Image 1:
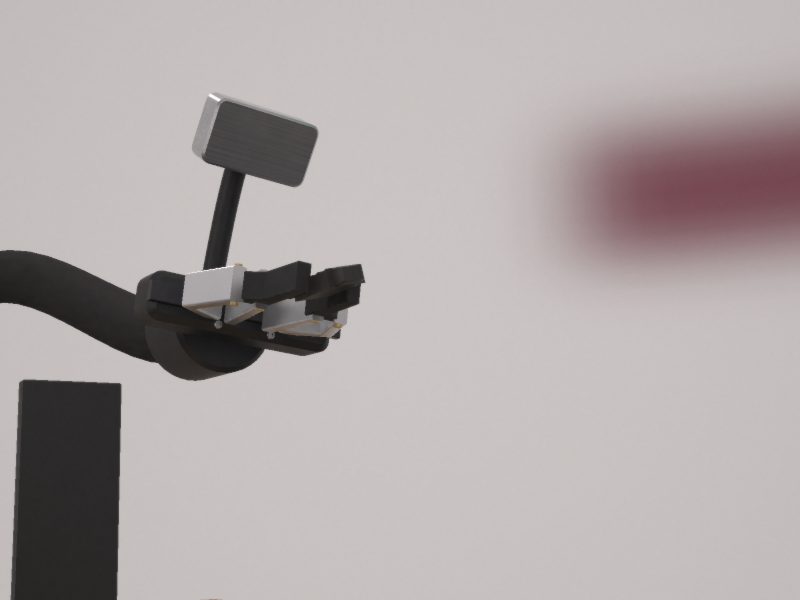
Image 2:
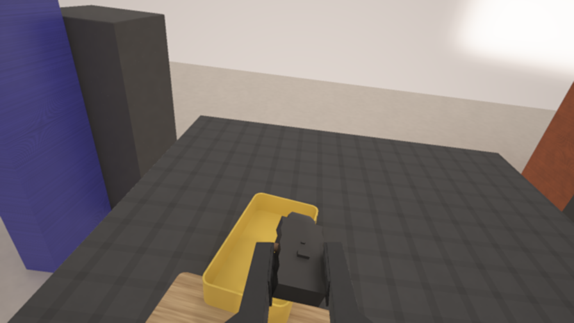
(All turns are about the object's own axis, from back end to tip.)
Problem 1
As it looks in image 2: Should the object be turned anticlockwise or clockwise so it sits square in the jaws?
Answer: anticlockwise

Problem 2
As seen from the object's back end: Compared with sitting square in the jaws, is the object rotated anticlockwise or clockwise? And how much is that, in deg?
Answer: 19° clockwise

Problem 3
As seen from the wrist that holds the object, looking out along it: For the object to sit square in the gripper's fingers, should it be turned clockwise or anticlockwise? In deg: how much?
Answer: 19° anticlockwise
